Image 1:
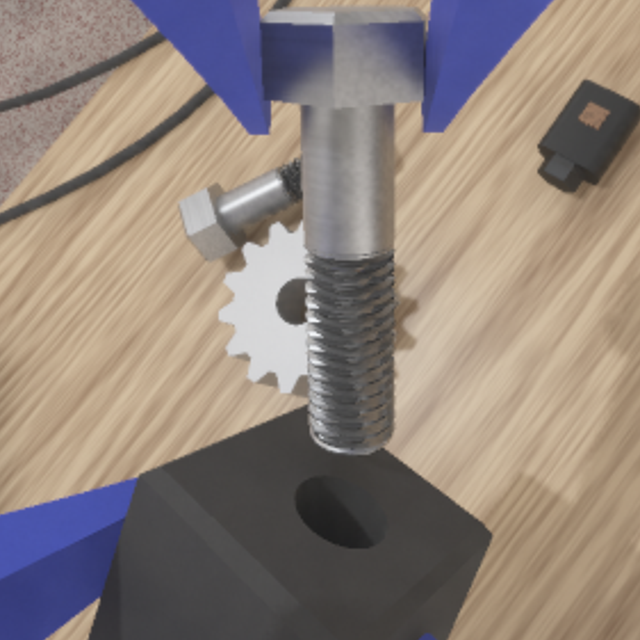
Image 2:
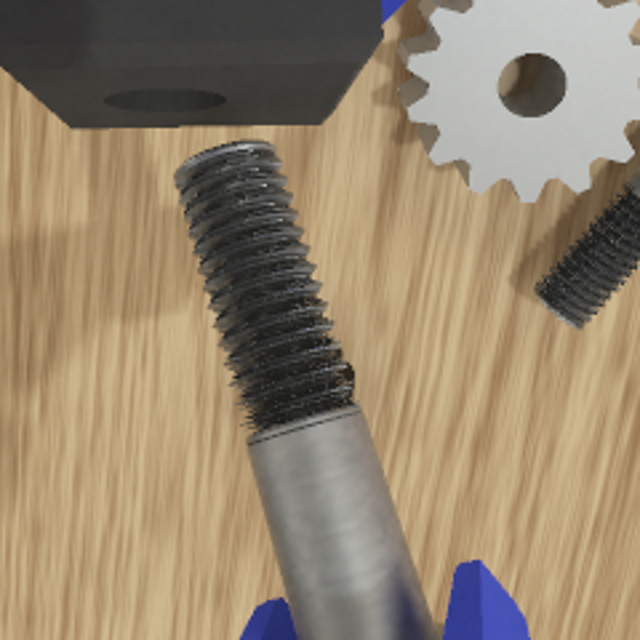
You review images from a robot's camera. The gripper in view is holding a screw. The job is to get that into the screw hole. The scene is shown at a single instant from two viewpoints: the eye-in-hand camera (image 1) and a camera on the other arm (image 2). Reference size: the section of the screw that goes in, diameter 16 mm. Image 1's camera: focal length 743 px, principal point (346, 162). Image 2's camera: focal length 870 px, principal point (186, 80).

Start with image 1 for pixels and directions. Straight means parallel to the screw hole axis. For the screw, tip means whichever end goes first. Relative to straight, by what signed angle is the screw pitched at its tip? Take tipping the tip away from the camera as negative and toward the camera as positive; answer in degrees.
-5°
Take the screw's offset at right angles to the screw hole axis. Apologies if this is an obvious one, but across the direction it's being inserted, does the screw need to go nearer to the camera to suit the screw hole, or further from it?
nearer
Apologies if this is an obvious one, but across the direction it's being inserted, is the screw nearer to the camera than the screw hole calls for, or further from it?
further
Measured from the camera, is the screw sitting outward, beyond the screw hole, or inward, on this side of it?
Outward
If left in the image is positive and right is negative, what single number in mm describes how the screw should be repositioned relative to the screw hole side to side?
-3.2 mm
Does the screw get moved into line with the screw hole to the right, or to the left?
right
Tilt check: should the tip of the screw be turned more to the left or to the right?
left
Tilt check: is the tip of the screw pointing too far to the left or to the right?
right
